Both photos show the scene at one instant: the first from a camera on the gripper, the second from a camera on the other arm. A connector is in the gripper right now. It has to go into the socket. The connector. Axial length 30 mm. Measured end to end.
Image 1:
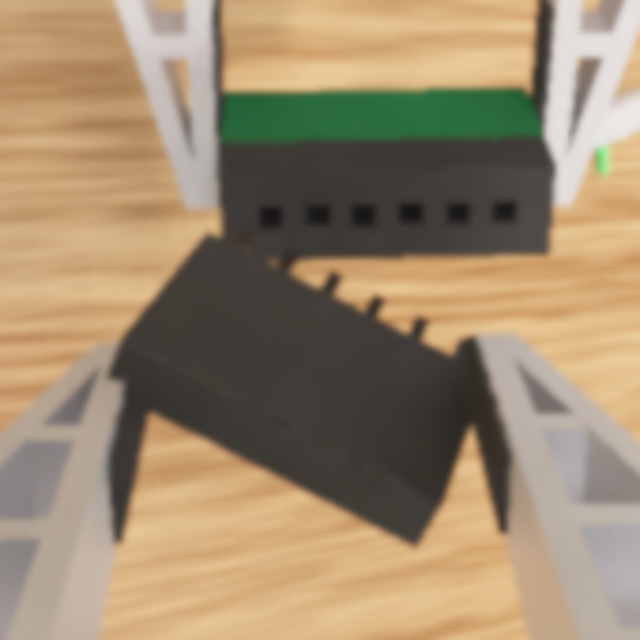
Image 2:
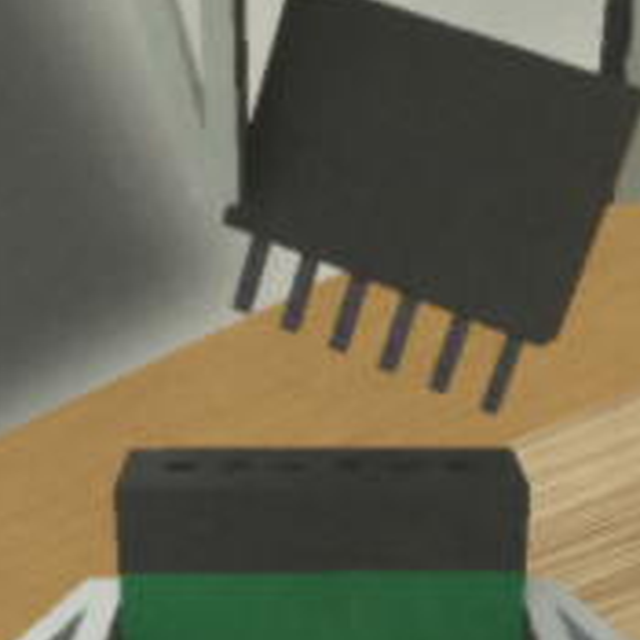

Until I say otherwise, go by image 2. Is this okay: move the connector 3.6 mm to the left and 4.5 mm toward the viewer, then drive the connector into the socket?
Not yet. Swing the connector's back end 17° to the left, pivoting on its leading end. Roll it 23° anticlockwise, as seen from its back end. Then make that move, and guide it straight in.
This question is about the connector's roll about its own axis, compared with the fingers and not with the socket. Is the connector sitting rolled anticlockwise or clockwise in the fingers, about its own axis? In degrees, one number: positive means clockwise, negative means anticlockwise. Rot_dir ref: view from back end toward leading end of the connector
23
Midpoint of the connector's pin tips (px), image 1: (356, 289)
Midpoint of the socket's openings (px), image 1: (387, 215)
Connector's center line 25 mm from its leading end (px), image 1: (284, 418)
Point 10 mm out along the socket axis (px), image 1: (393, 258)
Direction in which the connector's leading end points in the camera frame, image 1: [0.27, -0.47, 0.84]
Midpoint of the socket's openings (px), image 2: (321, 463)
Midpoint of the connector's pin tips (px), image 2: (361, 359)
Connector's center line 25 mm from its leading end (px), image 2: (452, 84)
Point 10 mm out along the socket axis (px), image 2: (321, 355)
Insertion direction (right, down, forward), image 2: [0.00, 0.93, 0.36]
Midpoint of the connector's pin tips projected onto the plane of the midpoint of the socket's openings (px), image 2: (360, 449)
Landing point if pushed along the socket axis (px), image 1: (353, 252)
